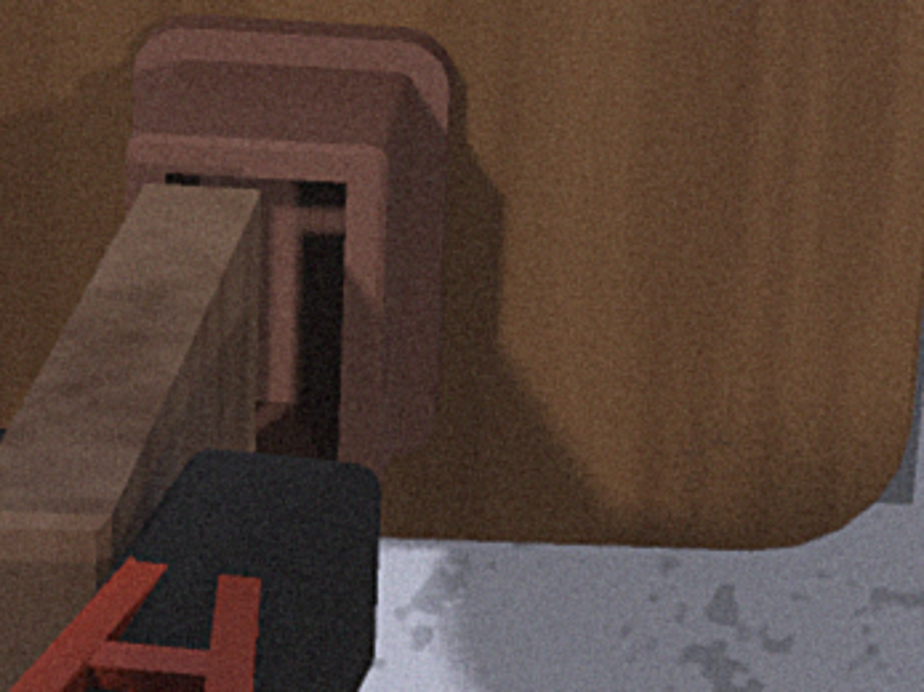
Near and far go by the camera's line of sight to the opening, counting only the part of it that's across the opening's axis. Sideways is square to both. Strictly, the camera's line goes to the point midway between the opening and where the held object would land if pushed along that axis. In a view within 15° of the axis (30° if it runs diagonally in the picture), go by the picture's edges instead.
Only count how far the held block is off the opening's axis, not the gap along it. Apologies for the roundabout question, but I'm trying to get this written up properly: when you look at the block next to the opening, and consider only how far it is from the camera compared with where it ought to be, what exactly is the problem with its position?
It's too close to the camera
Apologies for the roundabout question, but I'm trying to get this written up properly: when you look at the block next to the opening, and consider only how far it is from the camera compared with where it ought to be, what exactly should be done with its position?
Move it farther from the camera
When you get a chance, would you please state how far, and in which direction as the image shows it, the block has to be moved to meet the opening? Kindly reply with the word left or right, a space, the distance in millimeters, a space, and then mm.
right 3.0 mm
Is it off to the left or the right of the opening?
left
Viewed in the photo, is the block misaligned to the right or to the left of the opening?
Left
